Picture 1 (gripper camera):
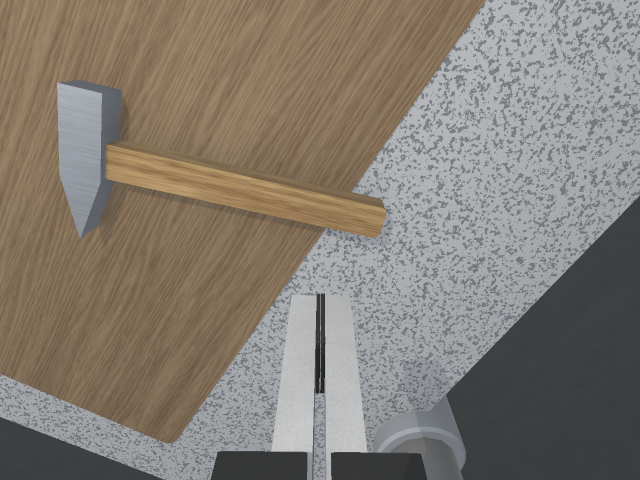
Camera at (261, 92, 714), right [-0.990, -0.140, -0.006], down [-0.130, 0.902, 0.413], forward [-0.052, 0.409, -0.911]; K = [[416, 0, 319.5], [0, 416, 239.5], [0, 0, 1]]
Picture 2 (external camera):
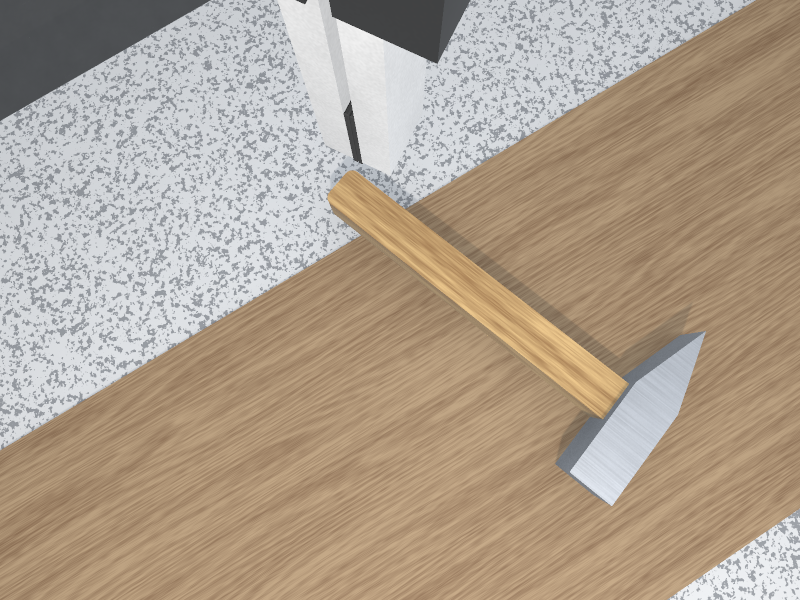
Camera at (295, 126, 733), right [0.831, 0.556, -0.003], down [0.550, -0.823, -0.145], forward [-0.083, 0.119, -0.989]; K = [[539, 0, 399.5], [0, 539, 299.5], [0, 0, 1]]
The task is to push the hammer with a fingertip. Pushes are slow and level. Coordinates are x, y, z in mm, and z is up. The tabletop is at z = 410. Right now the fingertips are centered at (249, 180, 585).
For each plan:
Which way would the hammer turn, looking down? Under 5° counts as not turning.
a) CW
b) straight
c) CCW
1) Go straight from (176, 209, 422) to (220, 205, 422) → b
